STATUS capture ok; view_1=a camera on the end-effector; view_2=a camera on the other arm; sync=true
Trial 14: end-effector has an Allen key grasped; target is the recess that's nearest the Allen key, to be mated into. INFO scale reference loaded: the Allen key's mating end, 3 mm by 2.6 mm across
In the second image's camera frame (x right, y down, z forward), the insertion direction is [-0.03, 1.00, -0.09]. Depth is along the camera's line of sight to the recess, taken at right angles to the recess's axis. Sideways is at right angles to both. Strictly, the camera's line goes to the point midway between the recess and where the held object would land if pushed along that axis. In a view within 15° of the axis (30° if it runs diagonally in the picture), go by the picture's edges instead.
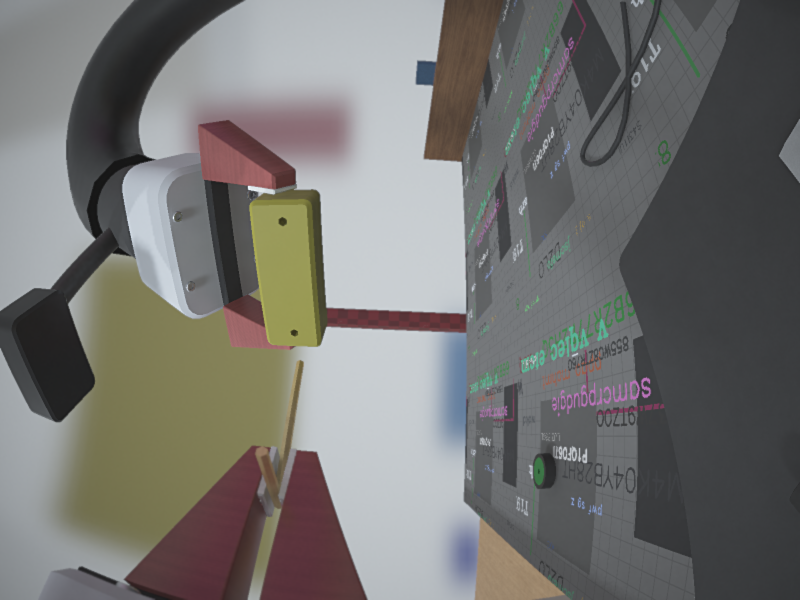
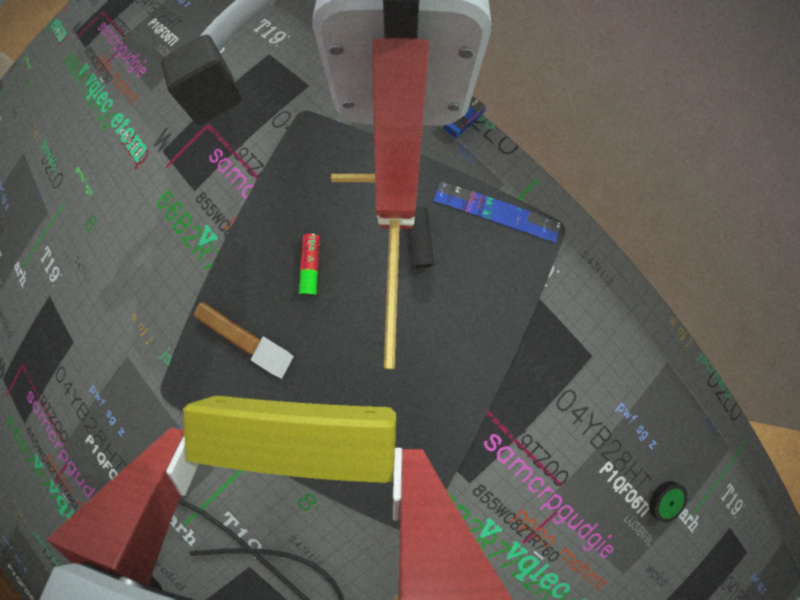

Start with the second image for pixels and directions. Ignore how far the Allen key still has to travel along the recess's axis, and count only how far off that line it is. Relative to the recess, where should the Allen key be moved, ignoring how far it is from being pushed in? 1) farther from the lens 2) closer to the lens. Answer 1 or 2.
2
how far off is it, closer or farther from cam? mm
farther, 4.2 mm
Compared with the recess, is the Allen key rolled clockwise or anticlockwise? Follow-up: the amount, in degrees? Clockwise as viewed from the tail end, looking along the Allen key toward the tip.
Can't tell exactly from this view: somewhere between 13.0 degrees clockwise and 19.0 degrees anticlockwise. I'd look again from closer, or from another side.
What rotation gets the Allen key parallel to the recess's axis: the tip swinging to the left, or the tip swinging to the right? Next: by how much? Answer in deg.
0.6 degrees right
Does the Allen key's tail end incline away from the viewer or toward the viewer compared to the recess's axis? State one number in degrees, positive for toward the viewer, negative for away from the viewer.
-5.5
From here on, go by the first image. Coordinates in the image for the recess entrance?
[294, 333]
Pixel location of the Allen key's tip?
[300, 362]
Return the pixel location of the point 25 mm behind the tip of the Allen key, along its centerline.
[291, 411]
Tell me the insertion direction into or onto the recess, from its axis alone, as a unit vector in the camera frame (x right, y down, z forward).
[0.01, -0.48, 0.88]
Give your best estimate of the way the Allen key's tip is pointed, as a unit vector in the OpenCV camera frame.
[-0.09, -0.48, 0.87]
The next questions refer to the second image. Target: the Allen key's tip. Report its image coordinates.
[389, 368]
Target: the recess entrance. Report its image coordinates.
[369, 412]
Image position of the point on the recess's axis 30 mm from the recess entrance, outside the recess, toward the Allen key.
[372, 303]
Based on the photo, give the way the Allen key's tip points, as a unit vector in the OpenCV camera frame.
[-0.03, 0.98, -0.18]
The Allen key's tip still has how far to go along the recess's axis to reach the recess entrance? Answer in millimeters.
11.8 mm
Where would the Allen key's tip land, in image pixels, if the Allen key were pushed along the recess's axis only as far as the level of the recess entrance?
[388, 409]
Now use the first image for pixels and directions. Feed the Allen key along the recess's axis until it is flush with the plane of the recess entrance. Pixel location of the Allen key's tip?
[306, 344]
